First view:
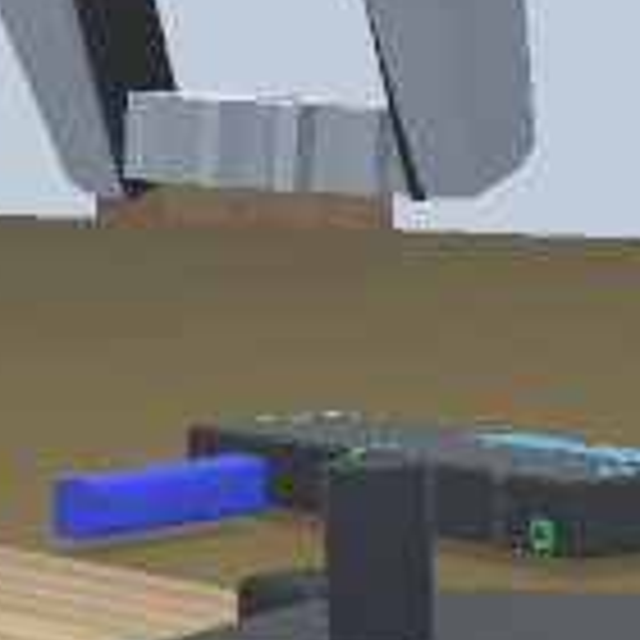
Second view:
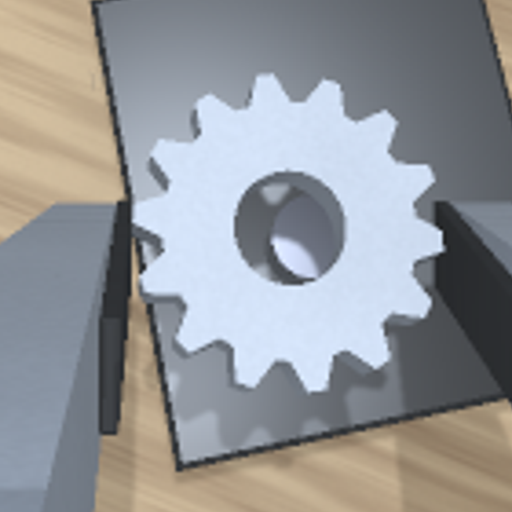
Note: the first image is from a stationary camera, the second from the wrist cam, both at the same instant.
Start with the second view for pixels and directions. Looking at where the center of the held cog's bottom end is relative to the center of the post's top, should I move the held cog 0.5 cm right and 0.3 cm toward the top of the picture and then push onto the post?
No. Swing the held cog's rear end 4° left and 4° toward the bottom of the picture, pivoting on its bottom. Then make that move, and push it straight on.
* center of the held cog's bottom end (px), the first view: (300, 185)
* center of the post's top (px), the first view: (375, 462)
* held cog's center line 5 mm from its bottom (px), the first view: (304, 127)
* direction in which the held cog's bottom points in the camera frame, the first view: [-0.05, 0.97, 0.23]
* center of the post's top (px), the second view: (313, 236)
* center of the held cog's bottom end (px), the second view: (280, 239)
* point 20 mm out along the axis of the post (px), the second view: (329, 218)
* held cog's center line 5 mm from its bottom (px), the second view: (287, 231)
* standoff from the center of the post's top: 2.4 cm
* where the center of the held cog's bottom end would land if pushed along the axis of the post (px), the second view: (267, 258)
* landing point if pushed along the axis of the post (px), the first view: (309, 463)
